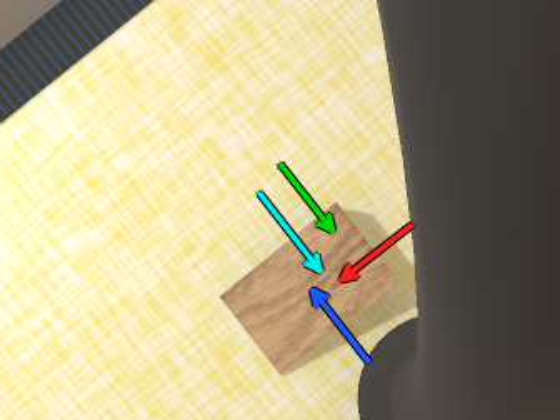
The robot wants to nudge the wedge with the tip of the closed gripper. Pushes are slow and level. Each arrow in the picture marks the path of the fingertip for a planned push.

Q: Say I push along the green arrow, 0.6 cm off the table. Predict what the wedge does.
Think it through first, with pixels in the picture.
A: The push goes from [280, 164] to [332, 230].
In the picture, it goes mostly down.
The center of mass is at [323, 278].
The push's line passes right of the center of mass.
Pushing down, right of the center of mass, turns it clockwise.
Answer: It slides, and turns clockwise by about 20° (seen from above).
